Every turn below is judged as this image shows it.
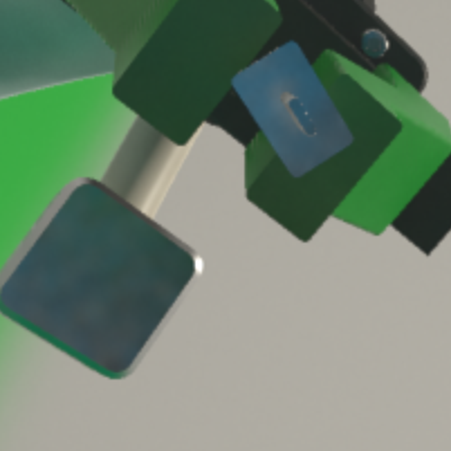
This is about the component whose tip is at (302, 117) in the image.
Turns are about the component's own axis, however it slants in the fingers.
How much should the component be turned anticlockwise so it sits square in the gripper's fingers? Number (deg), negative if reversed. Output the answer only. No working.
19
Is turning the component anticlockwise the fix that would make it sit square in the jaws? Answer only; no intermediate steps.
Yes
